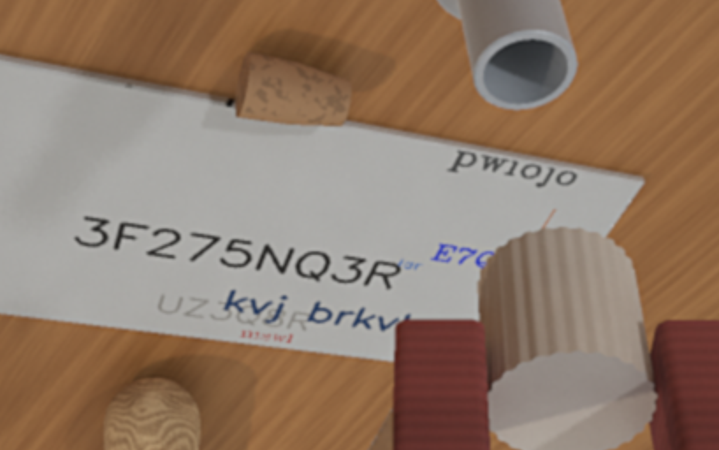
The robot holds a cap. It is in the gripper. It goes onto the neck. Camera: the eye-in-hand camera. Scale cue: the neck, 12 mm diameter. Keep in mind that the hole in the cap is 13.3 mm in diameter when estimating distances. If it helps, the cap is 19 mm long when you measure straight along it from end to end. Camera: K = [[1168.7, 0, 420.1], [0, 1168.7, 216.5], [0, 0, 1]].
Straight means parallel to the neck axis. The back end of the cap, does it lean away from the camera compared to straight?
No
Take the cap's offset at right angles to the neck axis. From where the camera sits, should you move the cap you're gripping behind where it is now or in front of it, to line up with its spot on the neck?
In front
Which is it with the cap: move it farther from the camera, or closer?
Move it closer to the camera, 21 mm.
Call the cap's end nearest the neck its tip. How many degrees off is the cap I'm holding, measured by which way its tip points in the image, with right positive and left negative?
5°
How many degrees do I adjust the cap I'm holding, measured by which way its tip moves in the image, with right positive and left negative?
-5°
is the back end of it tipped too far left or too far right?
left
